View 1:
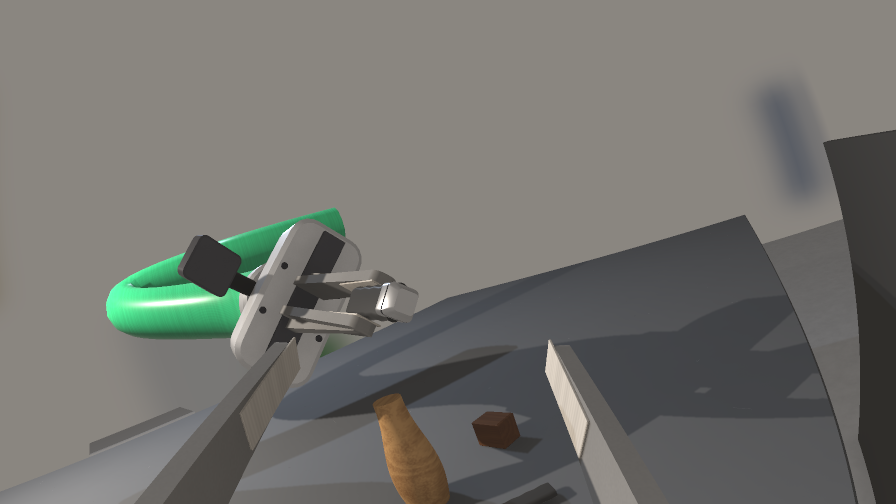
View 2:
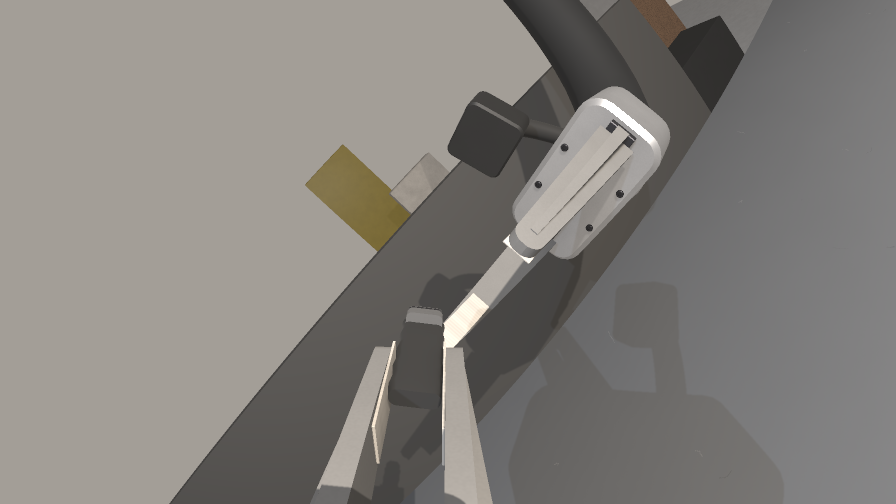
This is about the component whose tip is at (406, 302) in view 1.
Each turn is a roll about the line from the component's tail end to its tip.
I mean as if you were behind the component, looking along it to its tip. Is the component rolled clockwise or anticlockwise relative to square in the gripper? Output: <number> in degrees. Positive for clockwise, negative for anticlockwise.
+7
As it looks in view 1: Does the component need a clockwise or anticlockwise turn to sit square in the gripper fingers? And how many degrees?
clockwise, 7 degrees
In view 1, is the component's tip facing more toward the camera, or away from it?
toward
